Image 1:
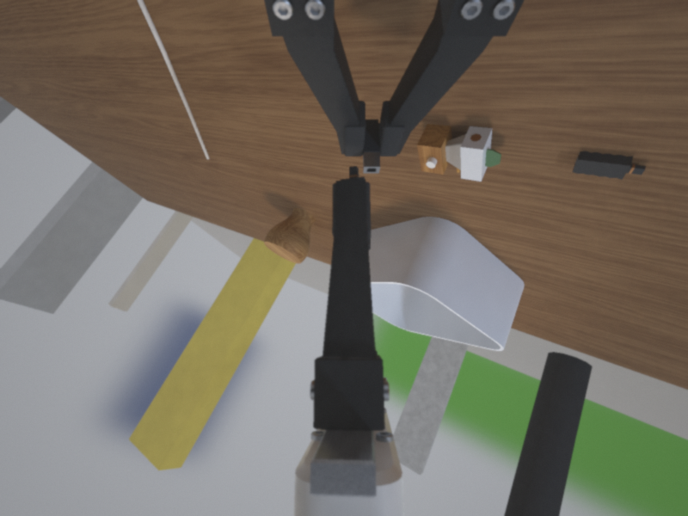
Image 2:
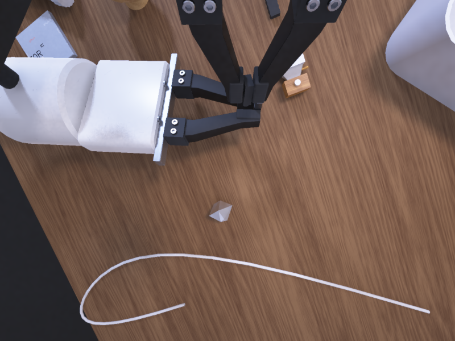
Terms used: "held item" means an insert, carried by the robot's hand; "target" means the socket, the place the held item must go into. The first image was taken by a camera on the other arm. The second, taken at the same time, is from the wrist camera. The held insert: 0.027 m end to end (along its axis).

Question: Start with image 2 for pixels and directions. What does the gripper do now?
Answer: Twist the insert 14° clockwise, as seen from its back end. Shift the insert 9.7 mm right and 9.6 mm to the far side. Then guide it straight in.
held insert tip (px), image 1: [353, 167]
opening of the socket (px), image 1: [371, 170]
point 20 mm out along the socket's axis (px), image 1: [372, 212]
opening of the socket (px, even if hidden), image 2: [259, 99]
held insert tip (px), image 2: [245, 104]
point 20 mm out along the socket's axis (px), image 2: [262, 82]
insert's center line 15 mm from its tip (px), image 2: [246, 91]
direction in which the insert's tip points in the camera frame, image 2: [0.01, 0.28, 0.96]
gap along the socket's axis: 4.9 mm
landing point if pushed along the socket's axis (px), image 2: [244, 108]
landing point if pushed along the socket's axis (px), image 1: [353, 156]

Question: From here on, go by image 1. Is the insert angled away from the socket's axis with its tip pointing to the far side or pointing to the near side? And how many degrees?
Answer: Can't tell exactly from this view: somewhere between 7° to the near side and 22° to the far side. I'd look again from closer, or from another side.
